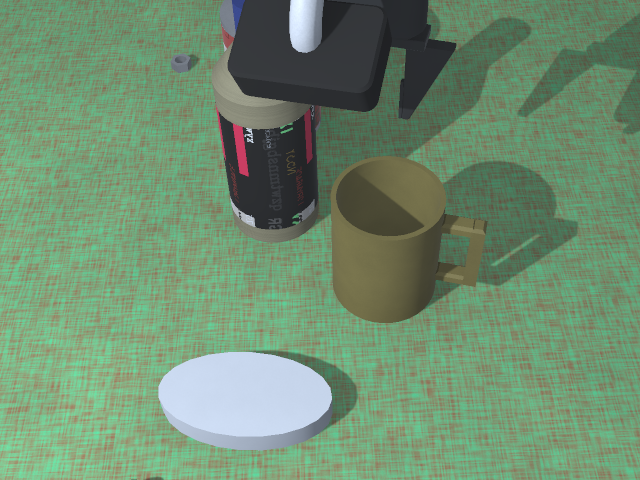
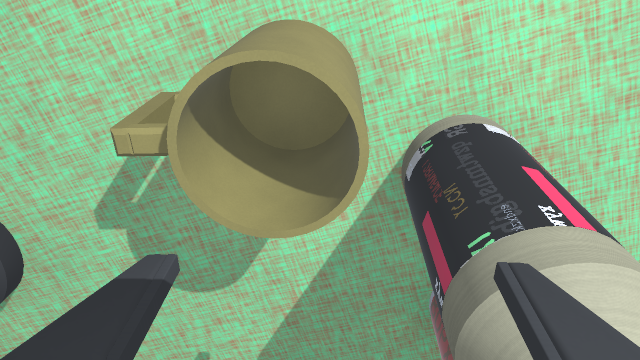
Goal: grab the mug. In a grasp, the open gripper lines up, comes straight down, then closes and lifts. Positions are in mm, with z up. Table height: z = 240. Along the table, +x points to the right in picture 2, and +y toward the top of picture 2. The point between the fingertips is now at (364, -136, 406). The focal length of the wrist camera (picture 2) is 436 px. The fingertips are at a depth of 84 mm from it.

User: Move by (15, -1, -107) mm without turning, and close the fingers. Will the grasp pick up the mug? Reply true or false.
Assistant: true
